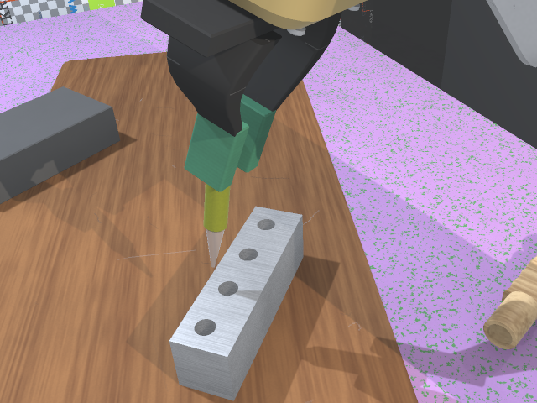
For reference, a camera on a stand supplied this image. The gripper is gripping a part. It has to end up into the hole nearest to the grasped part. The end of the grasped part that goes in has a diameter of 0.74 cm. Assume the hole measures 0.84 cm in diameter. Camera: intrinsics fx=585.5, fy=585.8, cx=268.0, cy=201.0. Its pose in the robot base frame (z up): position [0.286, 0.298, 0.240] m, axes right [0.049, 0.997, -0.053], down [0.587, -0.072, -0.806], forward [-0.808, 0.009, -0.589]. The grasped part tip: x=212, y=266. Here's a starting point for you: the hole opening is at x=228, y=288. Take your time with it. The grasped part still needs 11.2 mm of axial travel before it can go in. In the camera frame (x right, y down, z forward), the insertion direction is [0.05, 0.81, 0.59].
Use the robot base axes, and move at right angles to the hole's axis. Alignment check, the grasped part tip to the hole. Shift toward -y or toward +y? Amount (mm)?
+y, 5.1 mm
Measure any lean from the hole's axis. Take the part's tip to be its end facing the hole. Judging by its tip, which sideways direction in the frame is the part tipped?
Left
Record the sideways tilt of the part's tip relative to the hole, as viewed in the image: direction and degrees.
Left, 9.3°
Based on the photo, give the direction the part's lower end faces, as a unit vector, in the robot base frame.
[0.07, -0.15, -0.99]
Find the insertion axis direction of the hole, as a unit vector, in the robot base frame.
[0.00, 0.00, -1.00]
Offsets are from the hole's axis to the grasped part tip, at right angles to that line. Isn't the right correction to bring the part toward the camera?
Yes
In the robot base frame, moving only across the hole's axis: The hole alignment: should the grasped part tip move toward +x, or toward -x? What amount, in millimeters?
+x, 1.7 mm
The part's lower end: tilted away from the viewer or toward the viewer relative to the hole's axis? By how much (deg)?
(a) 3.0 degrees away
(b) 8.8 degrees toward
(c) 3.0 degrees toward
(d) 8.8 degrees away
c
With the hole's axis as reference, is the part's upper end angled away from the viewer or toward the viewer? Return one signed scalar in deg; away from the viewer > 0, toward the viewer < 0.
+3.0
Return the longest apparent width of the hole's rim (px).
20 px
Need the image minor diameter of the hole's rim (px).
14 px
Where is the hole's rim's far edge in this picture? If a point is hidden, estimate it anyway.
x=227, y=281
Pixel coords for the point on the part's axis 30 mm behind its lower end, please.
x=216, y=203
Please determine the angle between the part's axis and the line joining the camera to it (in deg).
51.8 degrees
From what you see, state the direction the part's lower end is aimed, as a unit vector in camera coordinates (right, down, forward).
[-0.10, 0.85, 0.52]
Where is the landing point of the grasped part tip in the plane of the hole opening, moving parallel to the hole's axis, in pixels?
x=215, y=286
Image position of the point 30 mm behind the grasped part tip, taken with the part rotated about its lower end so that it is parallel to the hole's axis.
x=204, y=206
